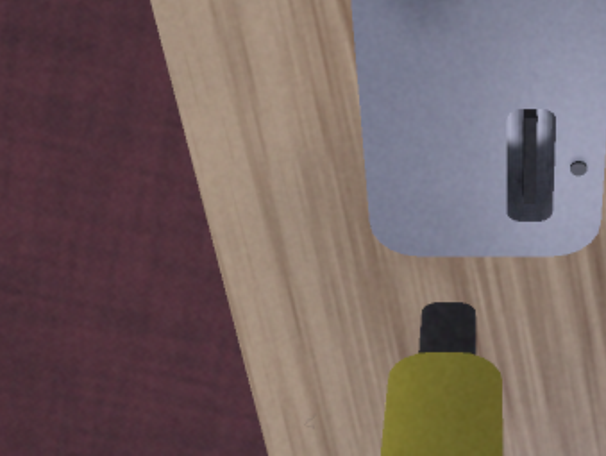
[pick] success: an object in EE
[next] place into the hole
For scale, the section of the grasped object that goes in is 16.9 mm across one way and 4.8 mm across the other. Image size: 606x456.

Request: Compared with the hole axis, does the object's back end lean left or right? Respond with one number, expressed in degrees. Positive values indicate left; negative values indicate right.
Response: 0
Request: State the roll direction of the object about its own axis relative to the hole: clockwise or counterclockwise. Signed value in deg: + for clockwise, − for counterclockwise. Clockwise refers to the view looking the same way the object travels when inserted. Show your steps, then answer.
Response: Across its tip, its midline runs from [424, 361] to [476, 361]
Matched to the hole, that would run from [424, 361] to [476, 361]
So it's rolled about 0°
Answer: 0
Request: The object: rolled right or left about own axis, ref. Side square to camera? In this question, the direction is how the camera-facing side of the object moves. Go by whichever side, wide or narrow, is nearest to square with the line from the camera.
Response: left
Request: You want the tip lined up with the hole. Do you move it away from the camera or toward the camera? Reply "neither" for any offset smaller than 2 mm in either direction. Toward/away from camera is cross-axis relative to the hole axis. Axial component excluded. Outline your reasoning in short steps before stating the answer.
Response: Tip at [450, 361], hole at [530, 167]
Gap along the axis ≈ 28.4 mm
Pushed straight in, it lands at [459, 149]
Its miss has a component of 17.4 px toward the camera
Scale that way ≈ 6.45 px/mm
Offset = 17.4 / 6.45 = 2.7 mm
Answer: away
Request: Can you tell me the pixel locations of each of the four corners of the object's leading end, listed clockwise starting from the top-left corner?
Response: [421, 300], [475, 300], [477, 418], [427, 418]
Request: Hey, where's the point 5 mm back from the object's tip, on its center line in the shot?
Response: [448, 411]
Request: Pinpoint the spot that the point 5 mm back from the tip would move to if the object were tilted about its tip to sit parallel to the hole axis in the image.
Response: [448, 410]
